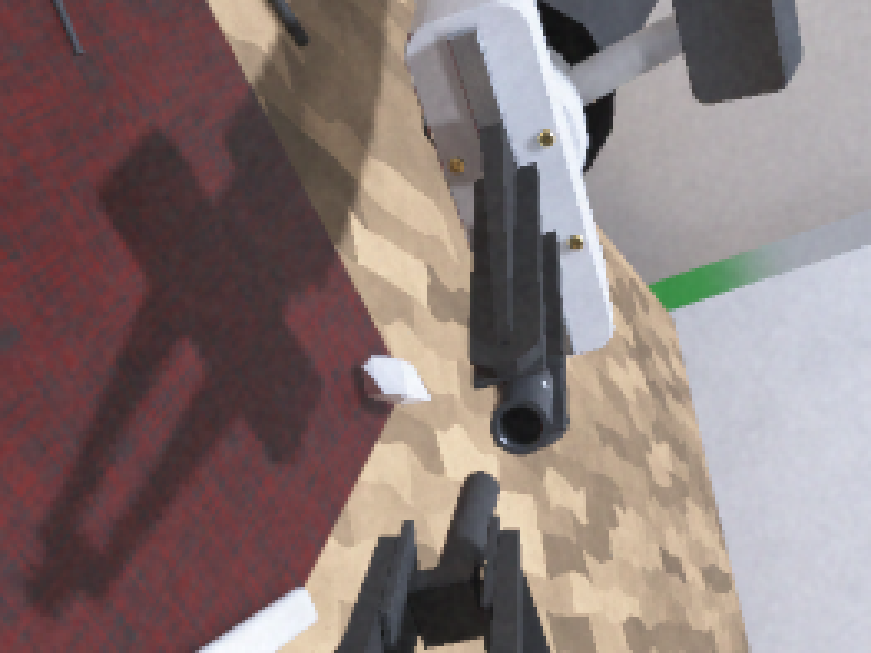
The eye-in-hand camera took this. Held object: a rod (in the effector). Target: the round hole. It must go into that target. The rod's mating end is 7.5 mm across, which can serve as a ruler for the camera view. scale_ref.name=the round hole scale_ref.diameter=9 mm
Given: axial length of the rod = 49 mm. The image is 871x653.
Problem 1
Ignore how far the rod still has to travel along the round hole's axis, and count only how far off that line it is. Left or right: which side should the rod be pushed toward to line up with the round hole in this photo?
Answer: right

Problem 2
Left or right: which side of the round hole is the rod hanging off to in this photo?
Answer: left

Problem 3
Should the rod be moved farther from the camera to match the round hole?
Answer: No

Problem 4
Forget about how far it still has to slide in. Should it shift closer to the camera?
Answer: Yes

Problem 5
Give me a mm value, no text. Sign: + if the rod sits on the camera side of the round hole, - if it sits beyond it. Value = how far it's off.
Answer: -5.1
